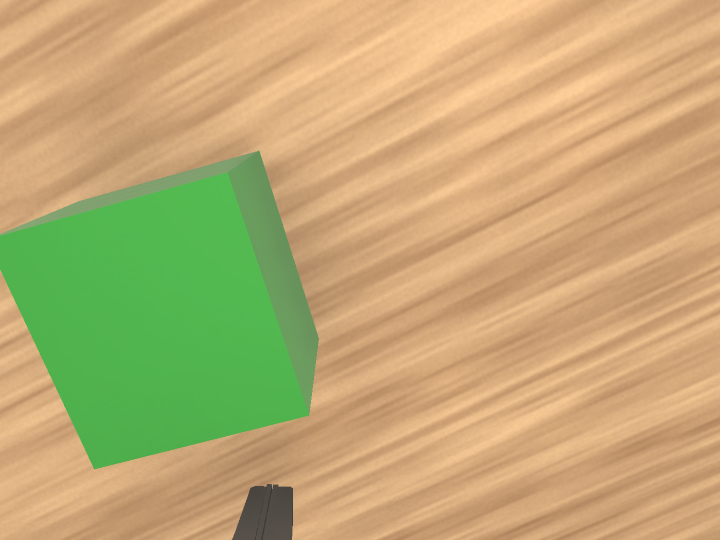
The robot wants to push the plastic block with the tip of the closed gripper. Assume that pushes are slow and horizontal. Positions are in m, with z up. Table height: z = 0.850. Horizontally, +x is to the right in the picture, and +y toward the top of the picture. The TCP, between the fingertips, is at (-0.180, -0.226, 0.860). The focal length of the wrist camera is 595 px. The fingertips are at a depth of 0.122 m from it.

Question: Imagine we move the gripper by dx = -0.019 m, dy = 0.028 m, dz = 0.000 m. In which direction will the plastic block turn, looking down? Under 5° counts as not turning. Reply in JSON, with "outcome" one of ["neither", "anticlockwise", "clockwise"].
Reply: {"outcome": "clockwise"}
